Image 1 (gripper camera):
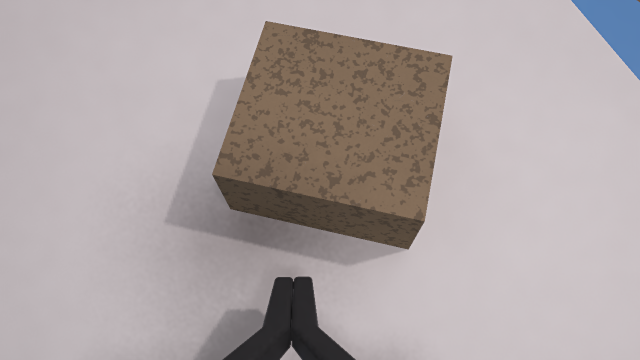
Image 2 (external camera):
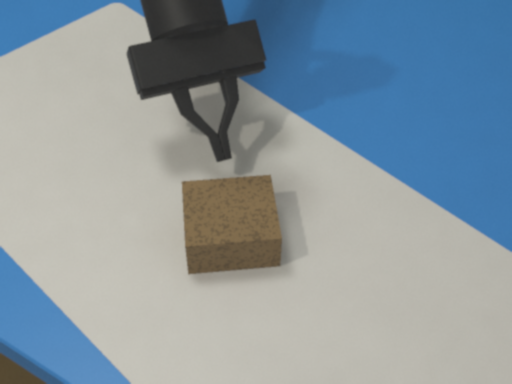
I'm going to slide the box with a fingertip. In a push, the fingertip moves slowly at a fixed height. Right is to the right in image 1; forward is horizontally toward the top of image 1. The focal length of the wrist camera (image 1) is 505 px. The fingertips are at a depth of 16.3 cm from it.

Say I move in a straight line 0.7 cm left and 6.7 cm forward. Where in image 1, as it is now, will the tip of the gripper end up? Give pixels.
[277, 108]

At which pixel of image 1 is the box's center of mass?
[337, 135]

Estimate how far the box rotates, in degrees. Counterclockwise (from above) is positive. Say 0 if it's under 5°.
-34
